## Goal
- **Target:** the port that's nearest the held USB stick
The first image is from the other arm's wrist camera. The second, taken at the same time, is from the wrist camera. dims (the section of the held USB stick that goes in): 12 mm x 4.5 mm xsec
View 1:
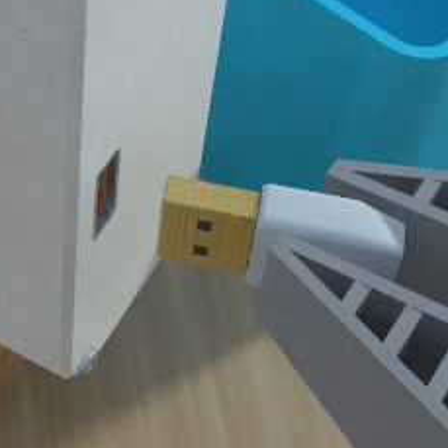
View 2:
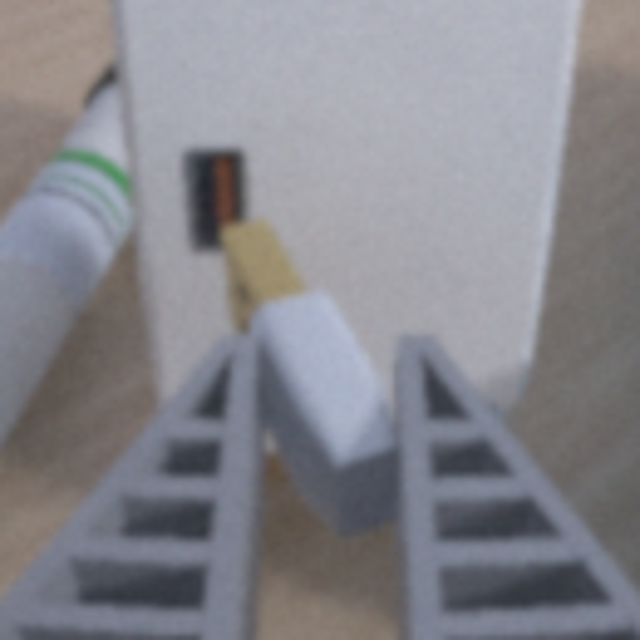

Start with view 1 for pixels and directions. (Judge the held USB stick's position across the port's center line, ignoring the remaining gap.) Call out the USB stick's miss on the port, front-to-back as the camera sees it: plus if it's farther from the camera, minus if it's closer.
+3.8 mm
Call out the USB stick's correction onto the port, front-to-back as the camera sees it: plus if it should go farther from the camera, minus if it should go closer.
-3.8 mm
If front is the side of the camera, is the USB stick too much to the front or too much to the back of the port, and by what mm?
Too much to the back, 3.8 mm.
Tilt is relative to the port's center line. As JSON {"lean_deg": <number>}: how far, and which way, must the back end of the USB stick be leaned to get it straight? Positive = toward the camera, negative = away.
{"lean_deg": 10}
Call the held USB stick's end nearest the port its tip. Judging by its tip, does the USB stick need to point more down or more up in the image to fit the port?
up
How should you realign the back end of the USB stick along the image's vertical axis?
Tilt it down
